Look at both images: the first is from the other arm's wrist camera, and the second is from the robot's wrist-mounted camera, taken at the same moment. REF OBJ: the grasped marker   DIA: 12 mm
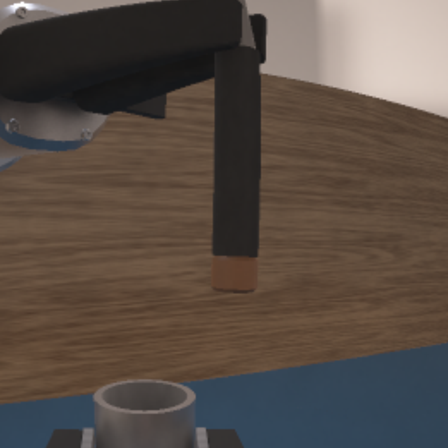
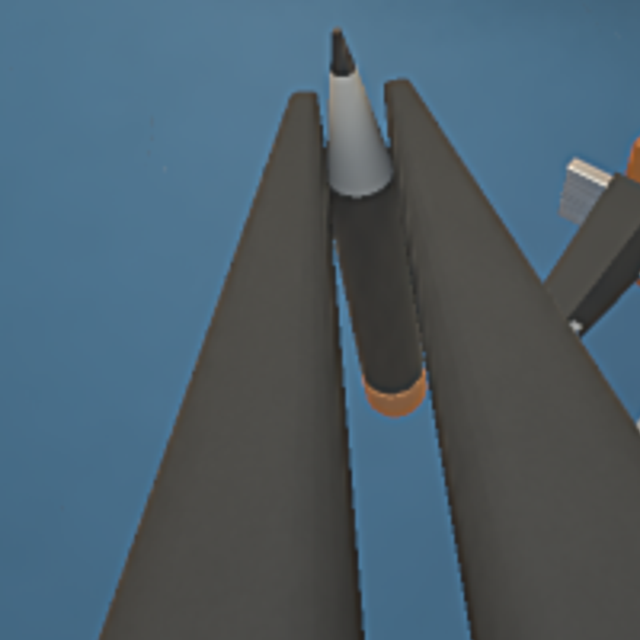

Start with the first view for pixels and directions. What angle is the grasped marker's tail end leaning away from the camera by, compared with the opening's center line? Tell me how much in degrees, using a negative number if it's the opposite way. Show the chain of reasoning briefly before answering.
If it were straight, the grasped marker would be seen about 83° from end-on
It's seen about 84° from end-on
Its tail end leans 84 - 83 = 1° farther from the camera, so its leading end points closer to the camera
So: +1
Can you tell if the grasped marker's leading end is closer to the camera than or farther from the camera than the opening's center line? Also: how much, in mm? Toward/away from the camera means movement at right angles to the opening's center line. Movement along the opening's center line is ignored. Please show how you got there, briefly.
The first view: leading end at [233, 291], opening at [144, 395]
The second view: leading end at [396, 389], opening at [542, 444]
Let g be the gap along the axis, d the offset away from the first view's camera, and s the offset to the right in the first view
s ≈ 21.2 mm
In the first view it looks 26.6 mm out along the axis: 0.94 g + 0.33 d - 0.03 s = 26.6
In the second view it looks 5.3 mm out along the axis: 0.45 g - 0.75 d + 0.49 s = 5.3
Solving: g = 22.0 mm, d = 20.0 mm
So: farther, 20.0 mm
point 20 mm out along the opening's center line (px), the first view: [144, 309]
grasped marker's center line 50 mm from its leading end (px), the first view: [237, 100]
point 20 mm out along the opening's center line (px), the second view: [546, 393]
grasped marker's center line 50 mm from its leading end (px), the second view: [369, 226]
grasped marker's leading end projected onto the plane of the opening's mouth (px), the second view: [403, 445]
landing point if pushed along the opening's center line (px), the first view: [230, 372]
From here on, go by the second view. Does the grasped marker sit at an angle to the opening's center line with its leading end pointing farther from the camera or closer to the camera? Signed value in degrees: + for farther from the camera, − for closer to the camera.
0
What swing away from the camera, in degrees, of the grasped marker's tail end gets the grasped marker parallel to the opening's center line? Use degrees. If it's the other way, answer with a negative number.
0
